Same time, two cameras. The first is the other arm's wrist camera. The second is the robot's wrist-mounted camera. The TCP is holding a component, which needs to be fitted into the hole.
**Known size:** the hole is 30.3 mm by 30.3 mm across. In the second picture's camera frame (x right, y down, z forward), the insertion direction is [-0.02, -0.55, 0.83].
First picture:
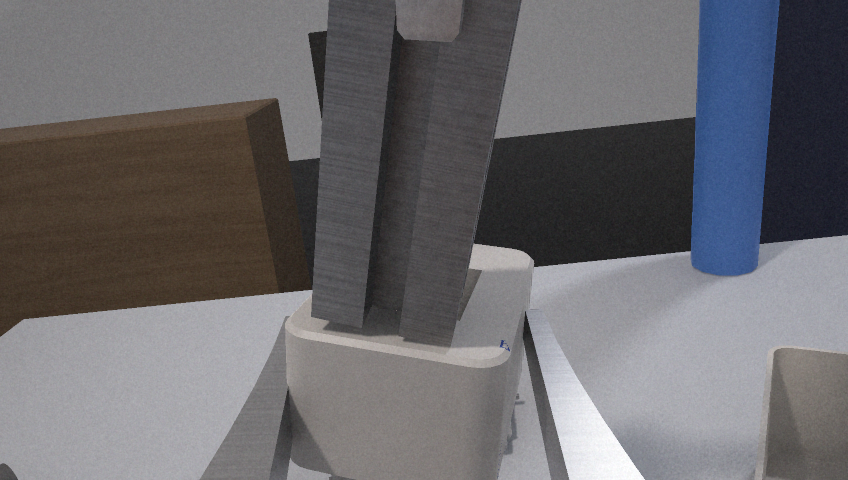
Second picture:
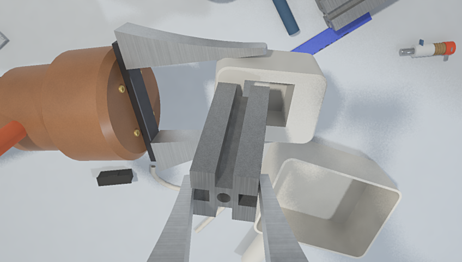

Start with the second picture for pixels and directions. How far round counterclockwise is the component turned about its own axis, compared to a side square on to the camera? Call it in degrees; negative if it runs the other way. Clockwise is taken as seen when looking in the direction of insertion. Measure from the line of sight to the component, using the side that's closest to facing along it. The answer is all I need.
8

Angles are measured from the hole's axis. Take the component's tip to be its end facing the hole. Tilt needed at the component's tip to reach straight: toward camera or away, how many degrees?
Away, 5°

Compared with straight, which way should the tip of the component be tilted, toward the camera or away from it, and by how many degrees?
Away from the camera, 5°

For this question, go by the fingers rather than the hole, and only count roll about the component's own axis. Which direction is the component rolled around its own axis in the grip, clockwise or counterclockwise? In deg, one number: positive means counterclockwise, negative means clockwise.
-1

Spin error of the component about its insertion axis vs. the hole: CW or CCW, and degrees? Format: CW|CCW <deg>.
CCW 5

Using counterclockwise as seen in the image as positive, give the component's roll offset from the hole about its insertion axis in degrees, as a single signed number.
5

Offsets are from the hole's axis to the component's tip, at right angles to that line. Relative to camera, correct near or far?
Far

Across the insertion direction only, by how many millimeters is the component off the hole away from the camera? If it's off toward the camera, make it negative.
-4.0 mm

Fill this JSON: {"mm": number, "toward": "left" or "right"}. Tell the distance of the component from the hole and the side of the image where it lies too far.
{"mm": 13.9, "toward": "left"}

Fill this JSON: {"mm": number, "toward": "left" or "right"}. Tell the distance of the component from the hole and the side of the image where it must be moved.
{"mm": 13.9, "toward": "right"}

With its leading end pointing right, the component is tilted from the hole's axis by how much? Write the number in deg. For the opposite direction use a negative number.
10

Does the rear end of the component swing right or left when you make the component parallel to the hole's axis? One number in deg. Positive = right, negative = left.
10
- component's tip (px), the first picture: (395, 292)
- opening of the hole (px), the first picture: (412, 284)
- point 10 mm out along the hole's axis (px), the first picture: (413, 247)
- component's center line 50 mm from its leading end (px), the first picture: (424, 78)
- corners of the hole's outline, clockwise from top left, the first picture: (373, 254), (482, 270), (459, 320), (332, 300)
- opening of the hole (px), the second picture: (266, 104)
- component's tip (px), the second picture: (243, 105)
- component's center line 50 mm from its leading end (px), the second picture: (230, 163)
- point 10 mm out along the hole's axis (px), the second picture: (267, 112)
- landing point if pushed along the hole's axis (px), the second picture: (242, 102)
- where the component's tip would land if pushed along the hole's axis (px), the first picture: (394, 309)

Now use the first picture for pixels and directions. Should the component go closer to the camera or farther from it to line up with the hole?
Farther

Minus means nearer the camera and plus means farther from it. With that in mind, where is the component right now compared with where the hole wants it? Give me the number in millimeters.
-13.9 mm

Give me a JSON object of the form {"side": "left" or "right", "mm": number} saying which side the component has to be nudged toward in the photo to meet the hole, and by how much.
{"side": "right", "mm": 3.9}

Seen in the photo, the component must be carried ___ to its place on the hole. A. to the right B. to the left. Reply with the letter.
A
